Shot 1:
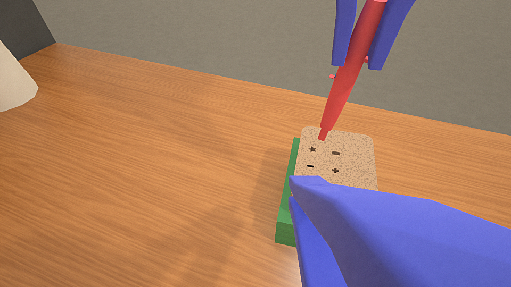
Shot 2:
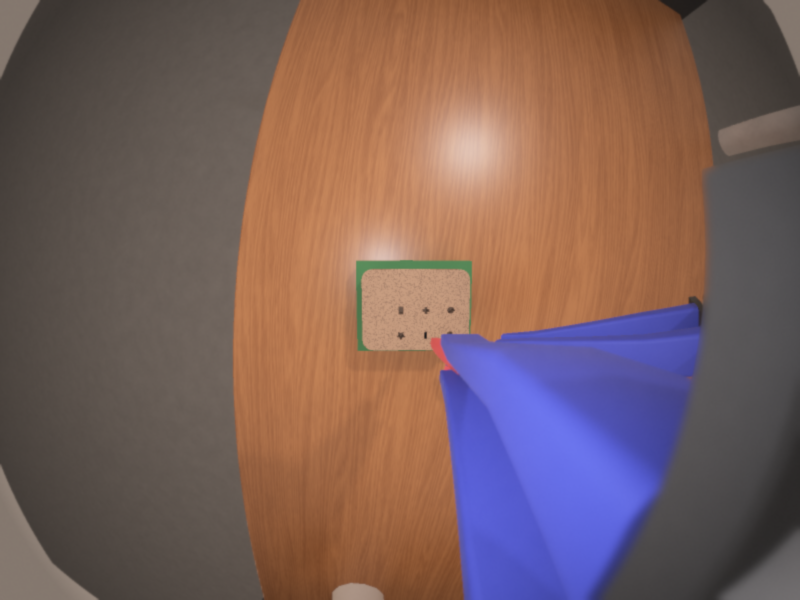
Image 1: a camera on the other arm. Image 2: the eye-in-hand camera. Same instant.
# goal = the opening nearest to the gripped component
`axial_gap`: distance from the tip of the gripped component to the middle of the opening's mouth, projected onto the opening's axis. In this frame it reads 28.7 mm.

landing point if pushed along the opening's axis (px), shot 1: (314, 167)
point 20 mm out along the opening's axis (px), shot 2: (428, 342)
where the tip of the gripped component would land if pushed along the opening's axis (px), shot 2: (427, 331)
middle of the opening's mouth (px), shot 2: (425, 335)
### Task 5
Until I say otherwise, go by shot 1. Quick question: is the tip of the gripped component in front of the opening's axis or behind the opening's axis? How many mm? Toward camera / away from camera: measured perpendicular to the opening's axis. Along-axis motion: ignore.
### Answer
0.8 mm in front
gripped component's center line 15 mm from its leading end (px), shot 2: (436, 344)
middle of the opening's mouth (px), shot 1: (310, 166)
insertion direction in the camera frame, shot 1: [0.01, 0.70, 0.71]
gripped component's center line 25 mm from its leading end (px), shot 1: (332, 111)
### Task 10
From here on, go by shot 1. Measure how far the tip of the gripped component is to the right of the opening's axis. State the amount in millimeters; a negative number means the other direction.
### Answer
2.9
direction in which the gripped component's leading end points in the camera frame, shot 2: [-0.09, -0.02, 1.00]
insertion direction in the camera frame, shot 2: [-0.02, -0.11, 0.99]
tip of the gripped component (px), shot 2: (431, 341)
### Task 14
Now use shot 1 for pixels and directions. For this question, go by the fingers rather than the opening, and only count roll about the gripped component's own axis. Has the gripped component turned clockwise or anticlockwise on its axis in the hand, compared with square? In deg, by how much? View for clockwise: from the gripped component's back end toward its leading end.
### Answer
Can't tell exactly from this view: probably between 37° clockwise and 1° clockwise. A closer look or another angle would help.
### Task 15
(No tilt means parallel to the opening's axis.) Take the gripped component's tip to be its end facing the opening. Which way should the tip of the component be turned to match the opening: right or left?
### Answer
Right
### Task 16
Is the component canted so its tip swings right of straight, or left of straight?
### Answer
Left
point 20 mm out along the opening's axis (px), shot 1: (314, 147)
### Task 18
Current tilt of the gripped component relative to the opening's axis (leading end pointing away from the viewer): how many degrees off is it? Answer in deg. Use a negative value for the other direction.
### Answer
4
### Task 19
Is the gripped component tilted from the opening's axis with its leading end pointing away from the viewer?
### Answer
yes
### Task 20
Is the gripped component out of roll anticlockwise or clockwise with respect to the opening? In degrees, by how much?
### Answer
Hard to tell from this view: somewhere between 25° clockwise and 11° anticlockwise. A closer look or another angle would help.
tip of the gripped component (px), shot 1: (320, 139)
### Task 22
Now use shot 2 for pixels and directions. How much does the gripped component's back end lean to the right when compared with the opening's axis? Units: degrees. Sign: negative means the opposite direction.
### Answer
4
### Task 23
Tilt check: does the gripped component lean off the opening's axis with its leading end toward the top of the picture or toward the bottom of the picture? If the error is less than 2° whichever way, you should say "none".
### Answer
down
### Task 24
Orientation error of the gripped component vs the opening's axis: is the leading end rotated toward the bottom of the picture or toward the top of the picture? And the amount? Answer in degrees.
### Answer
5° down
